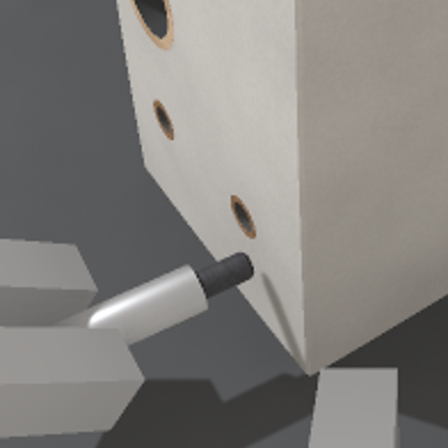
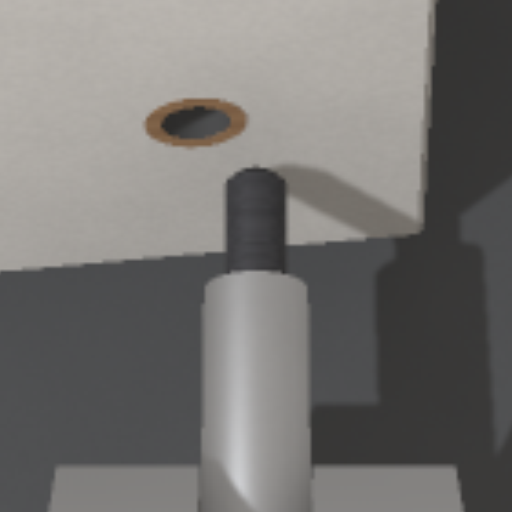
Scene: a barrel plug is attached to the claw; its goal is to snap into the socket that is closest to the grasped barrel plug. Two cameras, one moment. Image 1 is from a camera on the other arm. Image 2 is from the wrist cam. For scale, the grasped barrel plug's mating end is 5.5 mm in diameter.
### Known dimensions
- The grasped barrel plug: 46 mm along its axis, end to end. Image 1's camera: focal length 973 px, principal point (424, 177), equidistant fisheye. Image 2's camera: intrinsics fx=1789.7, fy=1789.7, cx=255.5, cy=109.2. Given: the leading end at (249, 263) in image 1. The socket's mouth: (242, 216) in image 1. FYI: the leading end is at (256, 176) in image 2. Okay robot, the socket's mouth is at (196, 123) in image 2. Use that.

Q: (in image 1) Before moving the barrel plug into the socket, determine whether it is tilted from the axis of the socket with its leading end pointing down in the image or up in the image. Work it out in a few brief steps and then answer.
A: Leading end at (249, 263)
20 mm back along its center line: (152, 307)
If it were straight, that would be at (156, 312)
The difference has a component of 6.3 px up in the image
At about 5.58 px/mm, that's 6.3 / 5.58 = 1.1 mm
Its back end leans asin(1.1 / 20) = 3° that way, so its leading end points down in the image
Answer: Down
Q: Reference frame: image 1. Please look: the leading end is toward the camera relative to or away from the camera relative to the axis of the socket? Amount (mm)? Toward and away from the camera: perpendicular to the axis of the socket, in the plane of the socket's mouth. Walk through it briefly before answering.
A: Image 1: leading end at (249, 263), socket at (242, 216)
Image 2: leading end at (256, 176), socket at (196, 123)
Let g be the gap along the axis, d the offset away from image 1's camera, and s the offset downward in image 1
s ≈ 8.2 mm
In image 1 it looks 2.8 mm out along the axis: 0.95 g + 0.3 d - 0.01 s = 2.8
In image 2 it looks 5.0 mm across the axis (right is positive): -0.55 d + 0.83 s = 5.0
Solving: g = 2.0 mm, d = 3.3 mm
Answer: Away, 3.3 mm
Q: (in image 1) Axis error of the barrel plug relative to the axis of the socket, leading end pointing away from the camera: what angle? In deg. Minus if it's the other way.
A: -3
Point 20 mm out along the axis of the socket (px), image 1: (147, 265)
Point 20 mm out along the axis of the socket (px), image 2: (209, 340)
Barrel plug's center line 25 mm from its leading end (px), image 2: (256, 448)
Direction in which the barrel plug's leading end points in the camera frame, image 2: [0.00, -0.88, 0.47]
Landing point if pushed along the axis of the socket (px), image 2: (254, 156)
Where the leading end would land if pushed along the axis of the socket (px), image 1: (258, 258)
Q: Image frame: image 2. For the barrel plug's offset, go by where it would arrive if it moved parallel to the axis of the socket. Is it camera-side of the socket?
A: No.
